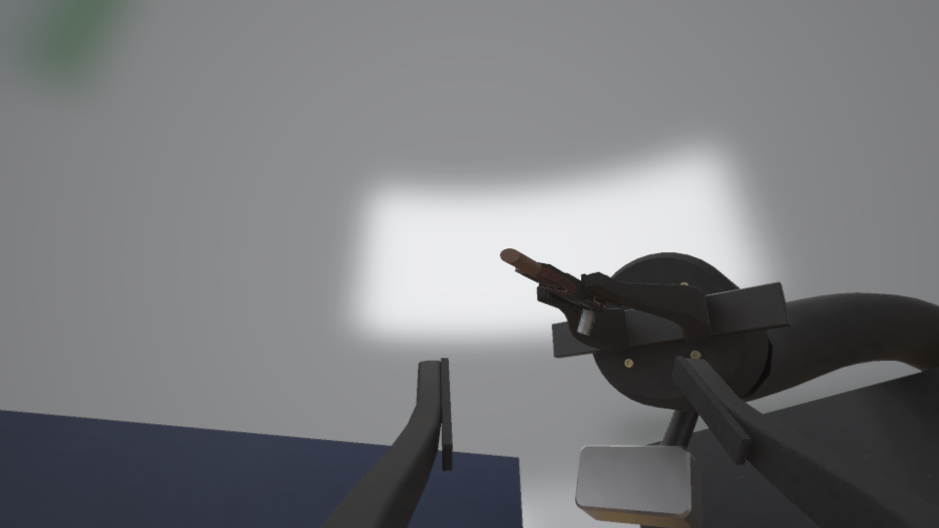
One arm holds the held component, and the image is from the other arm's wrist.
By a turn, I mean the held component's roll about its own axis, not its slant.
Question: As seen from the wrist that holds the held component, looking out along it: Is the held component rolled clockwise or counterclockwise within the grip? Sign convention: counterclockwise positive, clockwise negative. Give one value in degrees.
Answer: 21.4
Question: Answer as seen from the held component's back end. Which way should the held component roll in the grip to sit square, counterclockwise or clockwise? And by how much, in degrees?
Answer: clockwise, 21.4 degrees
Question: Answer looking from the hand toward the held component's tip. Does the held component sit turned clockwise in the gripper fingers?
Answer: no
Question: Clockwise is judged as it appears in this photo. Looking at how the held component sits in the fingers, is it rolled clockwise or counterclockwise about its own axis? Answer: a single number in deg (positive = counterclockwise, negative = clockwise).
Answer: -21.4
